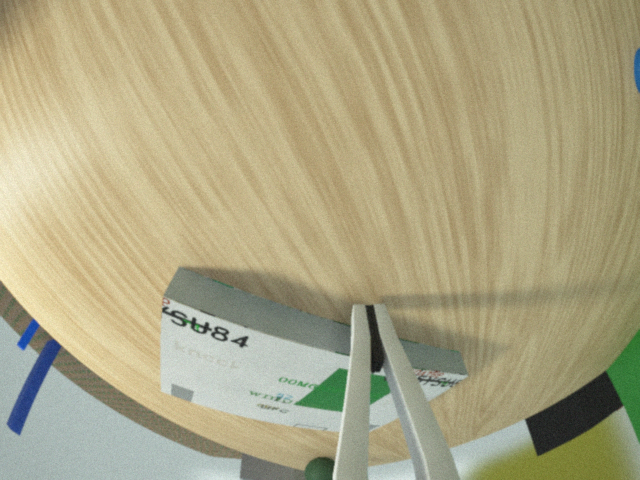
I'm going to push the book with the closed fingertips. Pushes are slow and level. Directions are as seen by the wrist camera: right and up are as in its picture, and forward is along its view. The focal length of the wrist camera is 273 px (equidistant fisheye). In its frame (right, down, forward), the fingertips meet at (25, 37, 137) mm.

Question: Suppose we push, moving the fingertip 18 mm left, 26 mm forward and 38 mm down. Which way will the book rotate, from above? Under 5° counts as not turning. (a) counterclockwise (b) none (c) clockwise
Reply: b

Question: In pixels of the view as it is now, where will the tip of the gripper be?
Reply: (330, 357)
